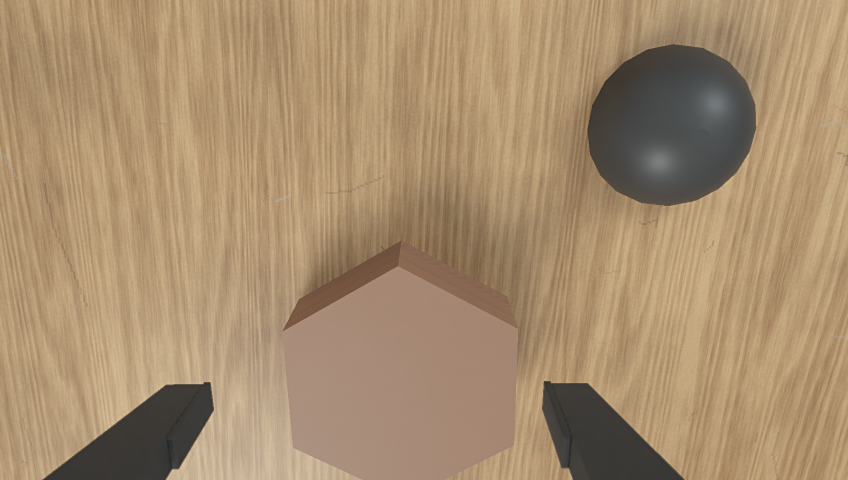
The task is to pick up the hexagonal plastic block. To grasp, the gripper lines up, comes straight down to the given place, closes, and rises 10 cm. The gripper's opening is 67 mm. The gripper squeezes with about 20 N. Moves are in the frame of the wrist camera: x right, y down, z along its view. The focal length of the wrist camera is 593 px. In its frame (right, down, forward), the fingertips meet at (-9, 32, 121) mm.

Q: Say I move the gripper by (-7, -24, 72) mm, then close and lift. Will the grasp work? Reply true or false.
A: false

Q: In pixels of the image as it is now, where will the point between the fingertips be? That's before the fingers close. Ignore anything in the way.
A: (372, 262)

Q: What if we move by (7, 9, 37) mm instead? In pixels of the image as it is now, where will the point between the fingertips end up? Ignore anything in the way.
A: (415, 392)

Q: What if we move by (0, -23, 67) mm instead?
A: (394, 267)

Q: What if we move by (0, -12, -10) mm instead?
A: (373, 346)

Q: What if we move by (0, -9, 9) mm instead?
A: (381, 342)

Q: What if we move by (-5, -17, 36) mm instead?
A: (370, 295)

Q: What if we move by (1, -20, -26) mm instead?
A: (373, 309)

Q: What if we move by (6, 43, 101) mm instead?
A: (413, 440)

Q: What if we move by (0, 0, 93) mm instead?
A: (397, 328)
